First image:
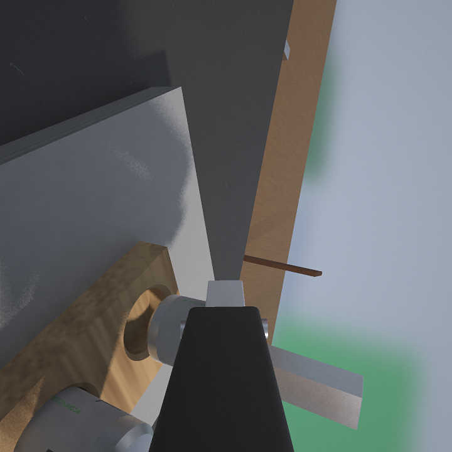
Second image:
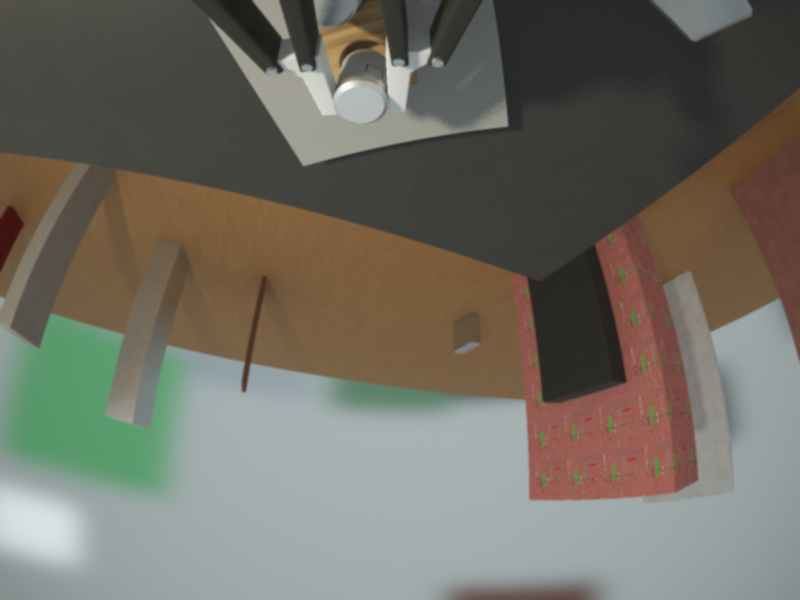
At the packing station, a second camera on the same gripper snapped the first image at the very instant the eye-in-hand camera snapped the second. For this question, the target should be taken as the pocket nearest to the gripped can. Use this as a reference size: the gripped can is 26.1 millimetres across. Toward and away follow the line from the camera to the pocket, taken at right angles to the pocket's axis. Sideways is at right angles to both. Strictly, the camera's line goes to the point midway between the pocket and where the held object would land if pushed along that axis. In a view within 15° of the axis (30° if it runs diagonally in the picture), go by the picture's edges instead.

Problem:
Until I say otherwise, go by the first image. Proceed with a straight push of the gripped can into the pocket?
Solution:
No. Tilt the gripped can's rear end 3.5 degrees down in the image, pivoting on its leading end. Then slide it straight in.
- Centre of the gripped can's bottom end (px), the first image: [163, 325]
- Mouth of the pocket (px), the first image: [150, 321]
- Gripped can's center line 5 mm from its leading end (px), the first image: [173, 328]
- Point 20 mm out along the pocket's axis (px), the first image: [192, 336]
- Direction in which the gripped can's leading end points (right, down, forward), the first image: [-0.92, -0.12, 0.37]
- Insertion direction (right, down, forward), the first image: [-0.90, -0.16, 0.41]
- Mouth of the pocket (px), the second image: [367, 63]
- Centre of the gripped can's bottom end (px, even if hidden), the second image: [365, 67]
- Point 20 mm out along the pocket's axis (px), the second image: [363, 78]
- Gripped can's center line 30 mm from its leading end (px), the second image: [361, 95]
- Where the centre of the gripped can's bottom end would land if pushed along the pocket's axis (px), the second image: [367, 63]
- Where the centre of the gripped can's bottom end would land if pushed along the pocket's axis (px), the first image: [151, 321]
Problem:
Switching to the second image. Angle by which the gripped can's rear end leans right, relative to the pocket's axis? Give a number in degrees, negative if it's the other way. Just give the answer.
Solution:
2.4
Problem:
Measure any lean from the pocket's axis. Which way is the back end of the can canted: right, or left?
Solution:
It's canted right.
